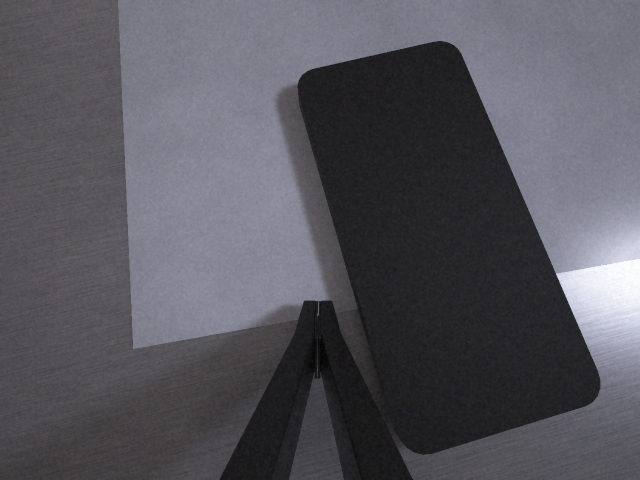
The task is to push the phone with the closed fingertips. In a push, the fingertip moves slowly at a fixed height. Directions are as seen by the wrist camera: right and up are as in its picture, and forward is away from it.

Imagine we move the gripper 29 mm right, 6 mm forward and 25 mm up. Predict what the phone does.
It slides along with almost no turn.
